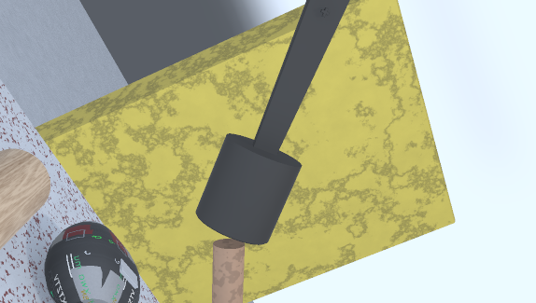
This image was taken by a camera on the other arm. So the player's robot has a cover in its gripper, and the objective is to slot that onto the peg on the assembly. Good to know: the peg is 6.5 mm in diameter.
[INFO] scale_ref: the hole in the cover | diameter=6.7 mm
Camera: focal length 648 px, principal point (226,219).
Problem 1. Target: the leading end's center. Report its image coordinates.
(231,226)
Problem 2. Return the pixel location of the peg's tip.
(228,243)
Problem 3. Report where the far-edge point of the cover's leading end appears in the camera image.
(231,215)
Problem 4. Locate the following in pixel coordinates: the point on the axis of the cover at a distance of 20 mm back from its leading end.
(270,134)
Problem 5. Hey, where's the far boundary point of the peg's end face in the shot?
(229,238)
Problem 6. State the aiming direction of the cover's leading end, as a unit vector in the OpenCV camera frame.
[-0.37, 0.89, 0.27]
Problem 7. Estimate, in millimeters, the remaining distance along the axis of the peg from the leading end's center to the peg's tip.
4.1 mm
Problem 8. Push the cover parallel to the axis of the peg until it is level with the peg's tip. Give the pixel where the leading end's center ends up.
(231,246)
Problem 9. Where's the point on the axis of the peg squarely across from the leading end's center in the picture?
(229,224)
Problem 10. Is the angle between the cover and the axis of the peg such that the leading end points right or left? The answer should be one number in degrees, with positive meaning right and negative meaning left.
-20
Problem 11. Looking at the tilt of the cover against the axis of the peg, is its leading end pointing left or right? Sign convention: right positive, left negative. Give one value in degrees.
-20
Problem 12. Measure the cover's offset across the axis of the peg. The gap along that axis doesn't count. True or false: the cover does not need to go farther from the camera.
False
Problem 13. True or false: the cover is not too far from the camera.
True
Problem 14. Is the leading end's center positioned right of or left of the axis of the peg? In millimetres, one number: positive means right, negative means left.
+0.5
